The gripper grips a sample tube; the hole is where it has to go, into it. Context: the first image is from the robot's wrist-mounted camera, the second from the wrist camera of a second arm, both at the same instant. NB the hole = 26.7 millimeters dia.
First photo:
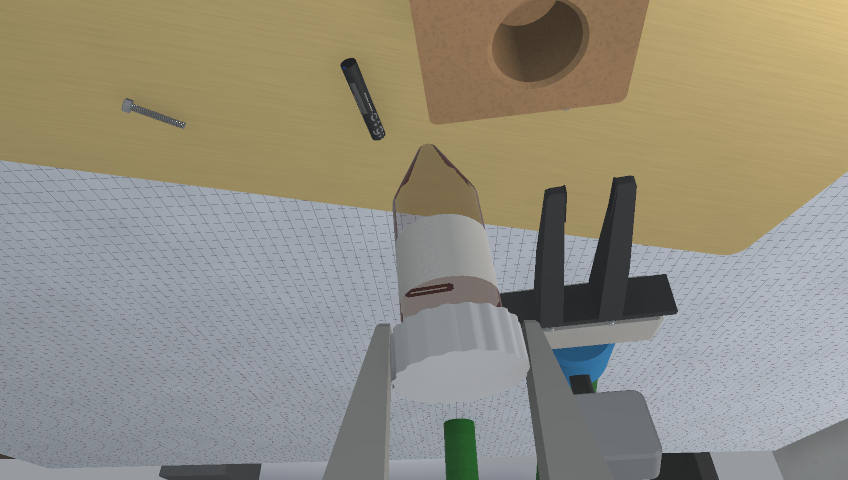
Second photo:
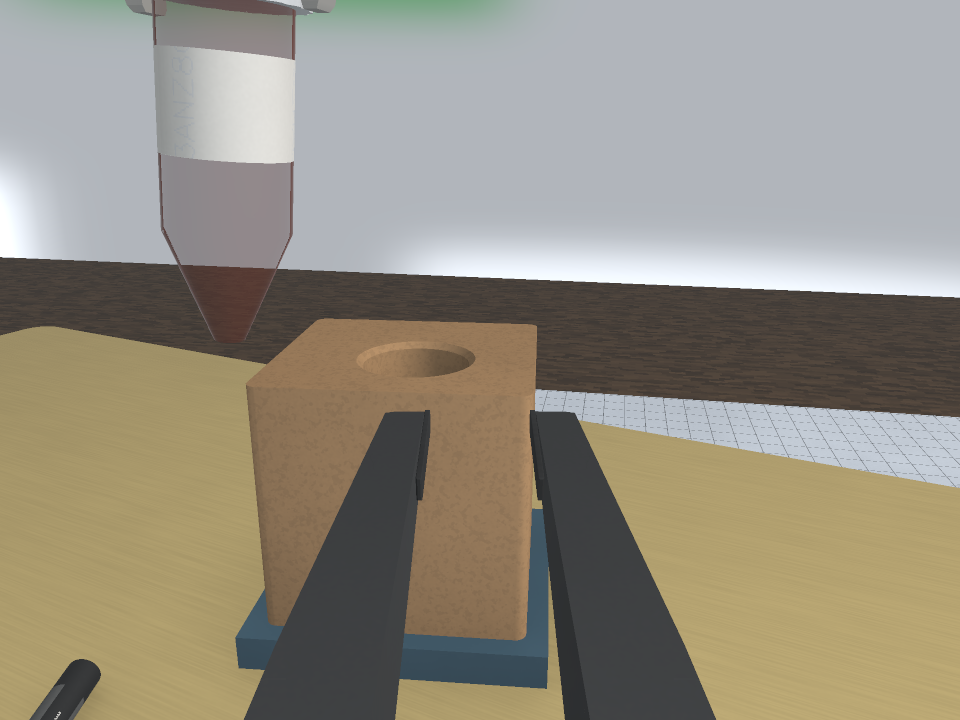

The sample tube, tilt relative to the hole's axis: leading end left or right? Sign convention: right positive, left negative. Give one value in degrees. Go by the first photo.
-5

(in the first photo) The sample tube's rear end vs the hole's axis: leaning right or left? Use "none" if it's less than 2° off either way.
Right

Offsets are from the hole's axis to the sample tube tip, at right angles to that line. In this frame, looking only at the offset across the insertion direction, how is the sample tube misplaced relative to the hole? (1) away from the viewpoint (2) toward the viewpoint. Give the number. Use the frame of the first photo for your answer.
1

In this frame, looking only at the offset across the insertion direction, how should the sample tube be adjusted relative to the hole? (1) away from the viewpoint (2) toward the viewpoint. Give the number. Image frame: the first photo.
2

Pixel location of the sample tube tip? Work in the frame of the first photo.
(427, 151)

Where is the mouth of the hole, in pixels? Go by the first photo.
(537, 46)

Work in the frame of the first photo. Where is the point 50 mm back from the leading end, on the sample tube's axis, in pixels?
(446, 277)

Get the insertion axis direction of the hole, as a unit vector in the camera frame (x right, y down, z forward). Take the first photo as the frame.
[-0.01, -0.80, 0.59]

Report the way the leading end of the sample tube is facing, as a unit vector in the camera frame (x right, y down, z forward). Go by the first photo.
[-0.09, -0.79, 0.60]

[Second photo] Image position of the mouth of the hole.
(416, 358)

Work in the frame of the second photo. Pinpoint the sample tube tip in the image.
(229, 338)

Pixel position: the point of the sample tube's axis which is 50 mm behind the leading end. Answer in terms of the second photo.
(226, 97)

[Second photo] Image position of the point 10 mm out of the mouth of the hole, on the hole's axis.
(415, 319)

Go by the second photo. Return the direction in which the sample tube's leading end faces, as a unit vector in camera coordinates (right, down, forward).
[-0.09, 0.95, 0.31]

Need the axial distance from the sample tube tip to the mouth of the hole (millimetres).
11.4 mm

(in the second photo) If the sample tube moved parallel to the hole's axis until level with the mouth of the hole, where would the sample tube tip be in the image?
(234, 387)

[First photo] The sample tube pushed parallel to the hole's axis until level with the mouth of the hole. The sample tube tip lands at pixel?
(427, 128)
